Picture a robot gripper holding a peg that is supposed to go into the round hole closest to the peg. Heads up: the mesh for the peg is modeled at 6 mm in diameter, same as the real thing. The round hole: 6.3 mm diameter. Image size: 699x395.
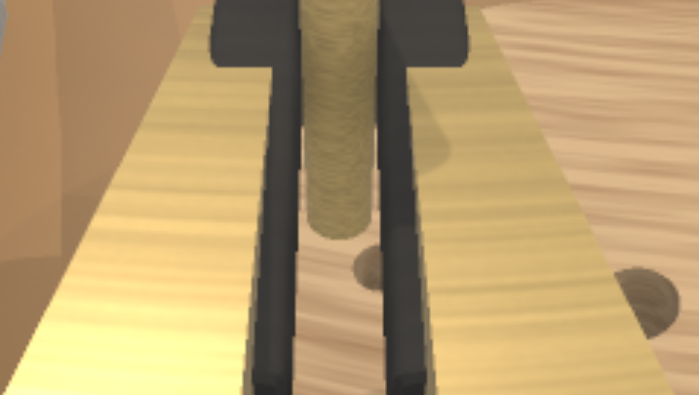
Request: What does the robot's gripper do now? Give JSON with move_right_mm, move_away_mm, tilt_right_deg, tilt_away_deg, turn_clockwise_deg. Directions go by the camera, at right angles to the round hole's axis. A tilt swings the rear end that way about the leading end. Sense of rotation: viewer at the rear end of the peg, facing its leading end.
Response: {"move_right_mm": 3.3, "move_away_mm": 2.9, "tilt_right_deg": -7, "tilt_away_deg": 1, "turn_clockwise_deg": 0}
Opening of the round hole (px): (383, 267)
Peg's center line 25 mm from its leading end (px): (339, 27)
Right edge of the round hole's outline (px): (413, 260)
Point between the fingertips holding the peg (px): (339, 38)
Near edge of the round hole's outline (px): (388, 290)
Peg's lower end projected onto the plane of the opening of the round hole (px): (356, 295)
